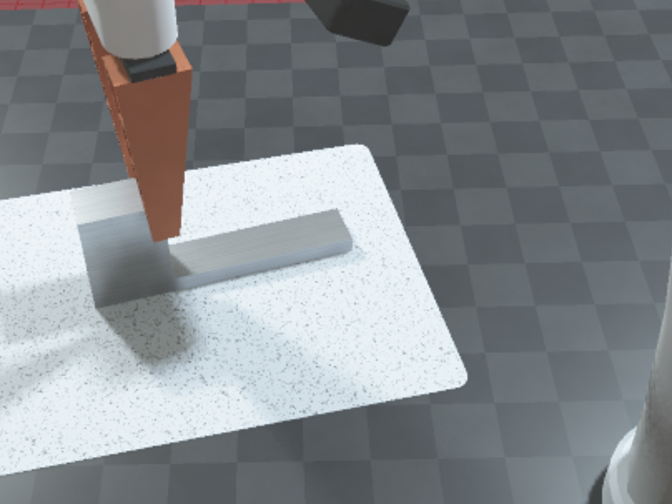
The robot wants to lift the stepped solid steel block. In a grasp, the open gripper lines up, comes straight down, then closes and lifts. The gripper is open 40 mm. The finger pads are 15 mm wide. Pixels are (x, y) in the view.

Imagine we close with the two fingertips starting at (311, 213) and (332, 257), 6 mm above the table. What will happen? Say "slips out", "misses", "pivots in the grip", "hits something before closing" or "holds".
pivots in the grip
